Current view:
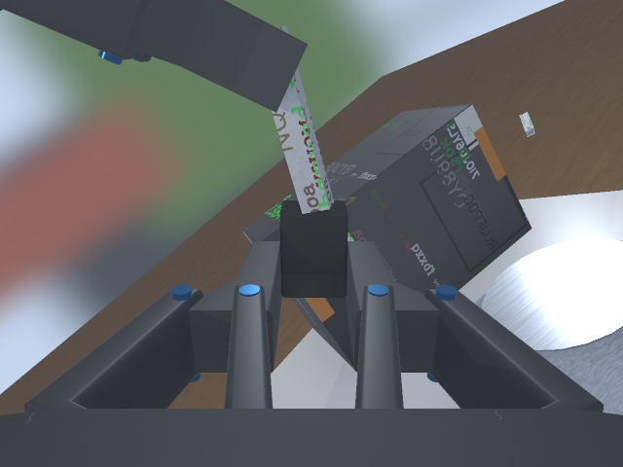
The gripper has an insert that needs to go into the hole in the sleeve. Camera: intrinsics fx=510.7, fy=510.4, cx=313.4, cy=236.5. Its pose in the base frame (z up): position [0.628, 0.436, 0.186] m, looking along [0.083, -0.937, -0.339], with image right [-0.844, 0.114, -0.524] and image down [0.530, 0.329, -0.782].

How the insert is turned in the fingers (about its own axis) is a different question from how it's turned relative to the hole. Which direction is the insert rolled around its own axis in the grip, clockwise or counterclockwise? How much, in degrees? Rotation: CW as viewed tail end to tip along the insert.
Clockwise, 16°
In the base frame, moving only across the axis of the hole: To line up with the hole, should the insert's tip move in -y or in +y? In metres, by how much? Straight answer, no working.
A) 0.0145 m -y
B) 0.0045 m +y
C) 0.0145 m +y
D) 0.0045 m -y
D
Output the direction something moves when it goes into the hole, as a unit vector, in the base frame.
[0.53, 0.00, -0.85]
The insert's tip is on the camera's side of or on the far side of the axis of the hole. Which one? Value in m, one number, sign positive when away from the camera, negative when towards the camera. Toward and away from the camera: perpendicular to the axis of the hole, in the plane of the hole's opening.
-0.0044
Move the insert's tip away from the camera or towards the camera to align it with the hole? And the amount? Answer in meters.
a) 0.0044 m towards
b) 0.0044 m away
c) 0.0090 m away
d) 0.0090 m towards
b
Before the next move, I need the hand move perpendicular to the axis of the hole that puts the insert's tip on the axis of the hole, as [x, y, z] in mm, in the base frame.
[0.6, -4.5, 0.4]
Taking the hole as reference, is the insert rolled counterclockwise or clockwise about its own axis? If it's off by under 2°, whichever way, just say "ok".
Clockwise
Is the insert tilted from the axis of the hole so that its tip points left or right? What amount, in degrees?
Right, 15°
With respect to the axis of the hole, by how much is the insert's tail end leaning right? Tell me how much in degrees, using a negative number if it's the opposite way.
-15
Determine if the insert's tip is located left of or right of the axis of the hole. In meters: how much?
Right, 0.0012 m
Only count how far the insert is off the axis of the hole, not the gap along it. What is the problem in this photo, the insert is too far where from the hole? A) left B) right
B
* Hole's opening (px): x=313, y=208
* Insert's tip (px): x=318, y=207
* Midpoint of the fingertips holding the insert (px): x=292, y=76
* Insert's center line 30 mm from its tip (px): x=287, y=97
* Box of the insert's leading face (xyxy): [302, 201, 334, 214]
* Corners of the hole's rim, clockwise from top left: x=299, y=205, x=328, y=205, x=329, y=211, x=298, y=211
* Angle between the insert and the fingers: 48°
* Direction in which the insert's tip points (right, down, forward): [0.26, 0.90, 0.35]
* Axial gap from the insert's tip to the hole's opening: 0.0014 m
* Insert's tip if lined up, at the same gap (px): x=313, y=203
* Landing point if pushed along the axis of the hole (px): x=318, y=212
